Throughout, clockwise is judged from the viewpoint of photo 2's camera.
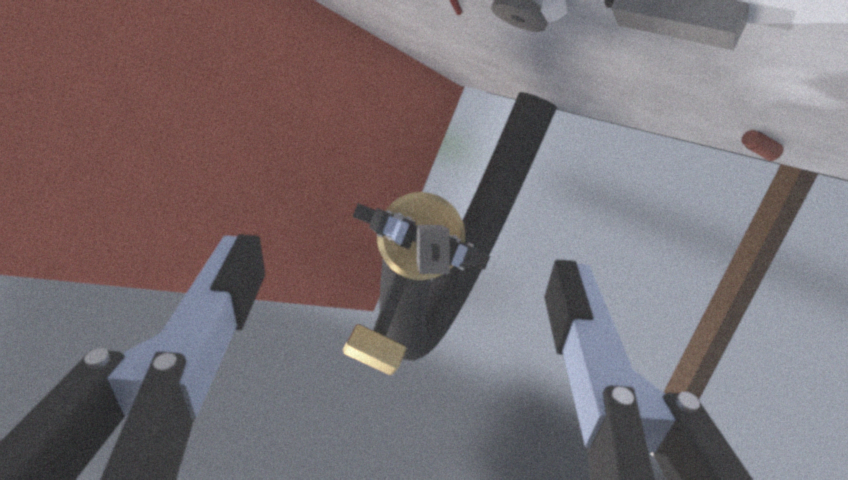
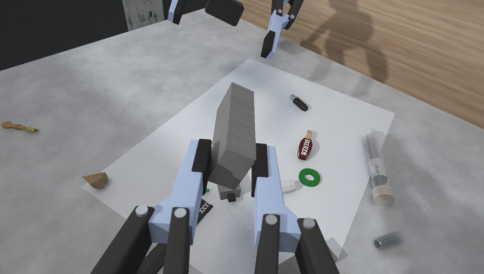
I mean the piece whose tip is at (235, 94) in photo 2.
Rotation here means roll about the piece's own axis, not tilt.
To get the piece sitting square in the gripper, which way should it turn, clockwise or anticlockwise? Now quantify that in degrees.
22.2 deg anticlockwise

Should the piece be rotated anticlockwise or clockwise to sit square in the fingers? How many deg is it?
22.2 deg anticlockwise

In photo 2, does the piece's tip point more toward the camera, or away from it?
away
